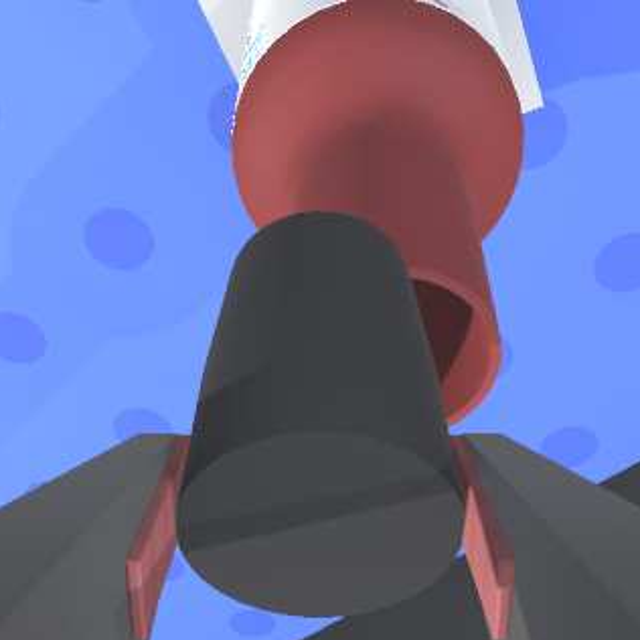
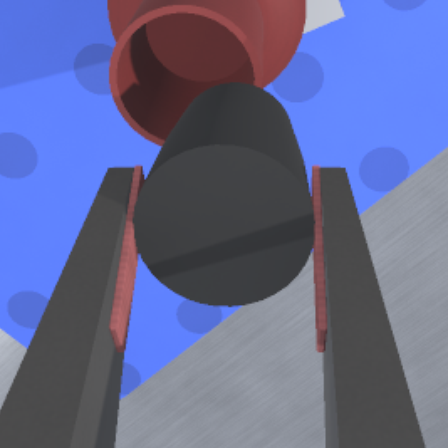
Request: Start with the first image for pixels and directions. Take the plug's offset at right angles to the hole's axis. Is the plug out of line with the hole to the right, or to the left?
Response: left
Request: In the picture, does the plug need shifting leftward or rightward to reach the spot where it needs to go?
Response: It needs shifting rightward.
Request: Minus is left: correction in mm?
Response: 9.7 mm
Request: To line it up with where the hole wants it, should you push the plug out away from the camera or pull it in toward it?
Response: Push out
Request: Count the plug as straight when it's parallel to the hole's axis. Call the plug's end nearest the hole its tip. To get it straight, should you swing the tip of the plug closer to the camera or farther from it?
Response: farther
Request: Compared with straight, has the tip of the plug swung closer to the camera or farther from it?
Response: closer
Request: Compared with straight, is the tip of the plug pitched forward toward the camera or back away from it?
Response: The tip is pitched forward toward the camera.
